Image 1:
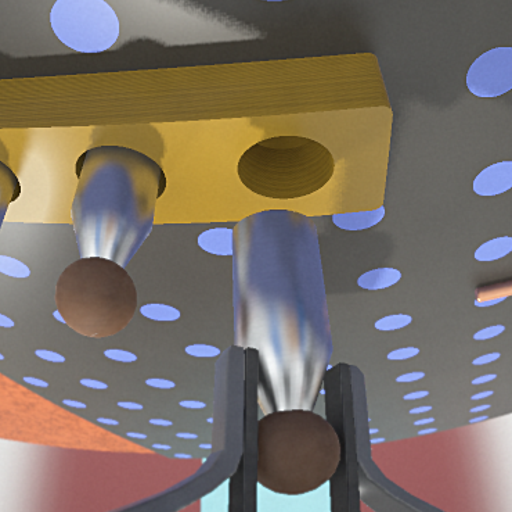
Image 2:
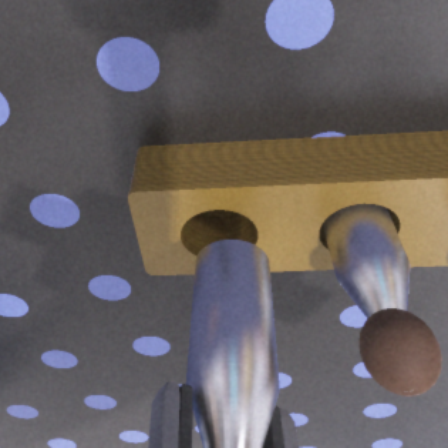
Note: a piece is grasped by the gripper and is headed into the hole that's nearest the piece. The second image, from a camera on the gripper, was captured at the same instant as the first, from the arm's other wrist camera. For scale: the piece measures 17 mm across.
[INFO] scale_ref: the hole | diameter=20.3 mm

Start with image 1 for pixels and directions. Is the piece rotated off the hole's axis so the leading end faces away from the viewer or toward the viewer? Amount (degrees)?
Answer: toward, 1°
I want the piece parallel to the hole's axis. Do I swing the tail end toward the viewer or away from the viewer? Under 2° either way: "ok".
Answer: ok
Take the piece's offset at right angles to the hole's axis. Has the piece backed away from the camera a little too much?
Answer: Yes
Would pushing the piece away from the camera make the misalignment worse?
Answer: Yes
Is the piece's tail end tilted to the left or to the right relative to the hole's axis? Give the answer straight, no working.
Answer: right
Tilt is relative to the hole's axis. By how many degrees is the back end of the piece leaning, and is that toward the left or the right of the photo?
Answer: 2°, toward the right.
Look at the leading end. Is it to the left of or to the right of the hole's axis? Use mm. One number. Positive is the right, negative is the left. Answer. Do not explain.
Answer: -3.0
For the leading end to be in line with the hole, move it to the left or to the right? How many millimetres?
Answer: right, 3.0 mm
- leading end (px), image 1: (274, 231)
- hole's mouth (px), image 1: (286, 169)
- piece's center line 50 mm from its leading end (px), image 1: (294, 483)
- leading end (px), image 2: (232, 262)
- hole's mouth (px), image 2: (219, 236)
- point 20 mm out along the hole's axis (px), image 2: (220, 310)
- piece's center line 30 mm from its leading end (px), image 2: (232, 409)
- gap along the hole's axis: 11.8 mm
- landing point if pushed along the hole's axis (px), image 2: (230, 221)
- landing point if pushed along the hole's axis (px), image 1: (272, 186)
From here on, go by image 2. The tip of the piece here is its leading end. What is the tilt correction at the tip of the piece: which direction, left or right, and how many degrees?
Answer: Left, 2°
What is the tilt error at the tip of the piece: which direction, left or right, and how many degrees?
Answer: Right, 2°
